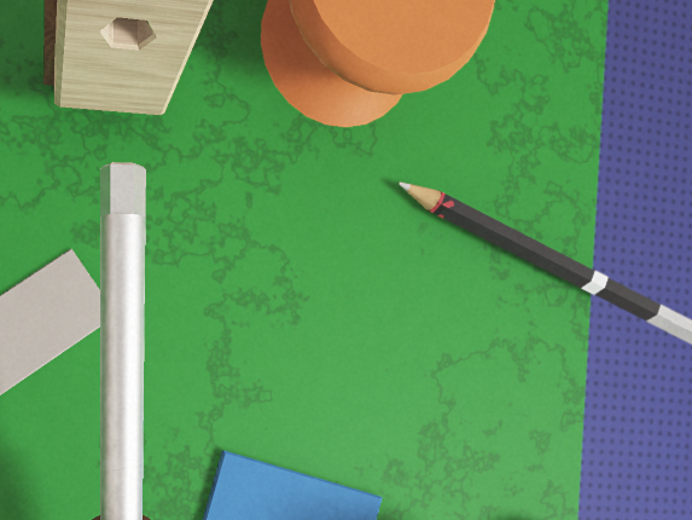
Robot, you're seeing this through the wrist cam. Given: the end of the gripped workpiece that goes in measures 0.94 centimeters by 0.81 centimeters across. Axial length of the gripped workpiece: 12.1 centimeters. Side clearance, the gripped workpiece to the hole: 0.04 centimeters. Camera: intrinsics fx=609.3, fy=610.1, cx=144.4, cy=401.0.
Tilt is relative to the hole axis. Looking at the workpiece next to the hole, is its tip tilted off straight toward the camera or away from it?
Its tip is tilted off toward the camera.
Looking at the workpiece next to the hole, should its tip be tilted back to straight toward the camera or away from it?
Its tip should be tilted back away from the camera.
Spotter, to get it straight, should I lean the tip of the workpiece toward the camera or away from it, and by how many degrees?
Away from the camera, 9°
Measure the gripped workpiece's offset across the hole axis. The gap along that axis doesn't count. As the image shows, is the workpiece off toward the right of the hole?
No
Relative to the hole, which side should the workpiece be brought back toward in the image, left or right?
Right
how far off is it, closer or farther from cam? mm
farther, 1.4 mm
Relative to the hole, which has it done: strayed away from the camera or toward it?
away
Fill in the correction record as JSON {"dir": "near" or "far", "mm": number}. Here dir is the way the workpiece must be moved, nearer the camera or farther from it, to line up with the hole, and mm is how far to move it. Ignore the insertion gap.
{"dir": "near", "mm": 1.4}
